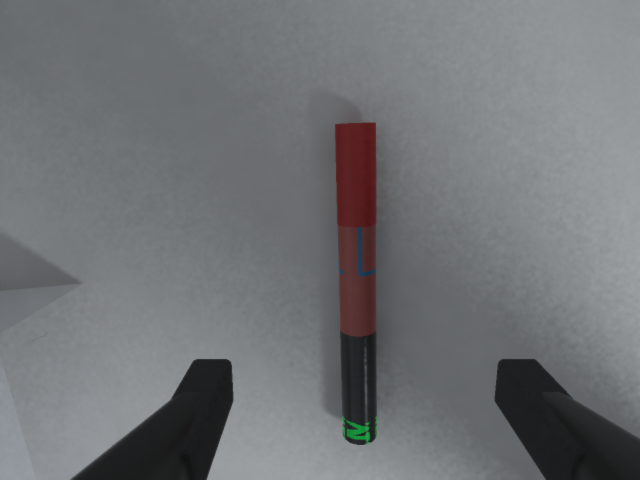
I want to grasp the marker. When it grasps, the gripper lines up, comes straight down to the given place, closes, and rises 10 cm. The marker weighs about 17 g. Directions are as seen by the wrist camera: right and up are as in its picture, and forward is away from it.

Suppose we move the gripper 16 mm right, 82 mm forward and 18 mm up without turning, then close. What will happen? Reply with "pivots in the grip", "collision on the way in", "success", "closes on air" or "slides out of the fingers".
success
